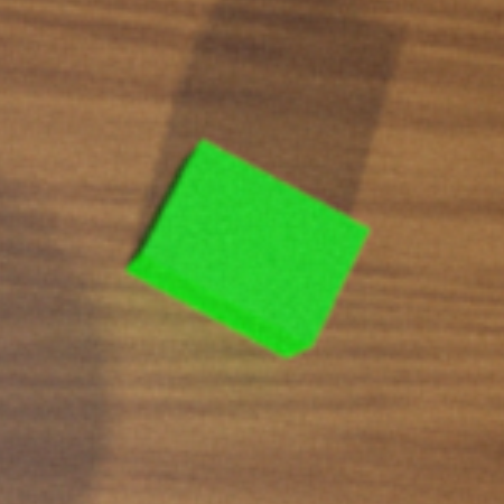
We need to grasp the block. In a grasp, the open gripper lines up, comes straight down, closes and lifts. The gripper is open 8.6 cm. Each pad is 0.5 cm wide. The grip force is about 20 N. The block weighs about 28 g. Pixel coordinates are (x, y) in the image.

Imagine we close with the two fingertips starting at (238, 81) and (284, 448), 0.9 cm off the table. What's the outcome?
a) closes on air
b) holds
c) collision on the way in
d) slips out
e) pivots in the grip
b
